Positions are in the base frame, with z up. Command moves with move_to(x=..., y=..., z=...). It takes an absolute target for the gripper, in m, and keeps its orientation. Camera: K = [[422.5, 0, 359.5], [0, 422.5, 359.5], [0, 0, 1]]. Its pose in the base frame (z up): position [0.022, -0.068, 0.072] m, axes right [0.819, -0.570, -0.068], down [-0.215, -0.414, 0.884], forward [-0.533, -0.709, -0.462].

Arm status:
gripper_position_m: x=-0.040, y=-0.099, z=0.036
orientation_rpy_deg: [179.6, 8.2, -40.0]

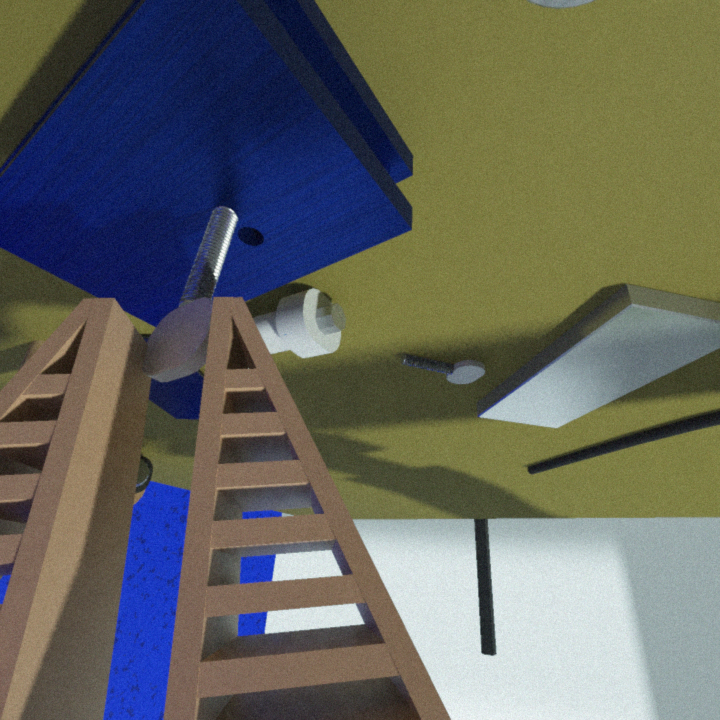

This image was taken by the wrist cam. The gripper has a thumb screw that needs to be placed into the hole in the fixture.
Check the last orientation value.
[179.6, 8.2, -40.0]
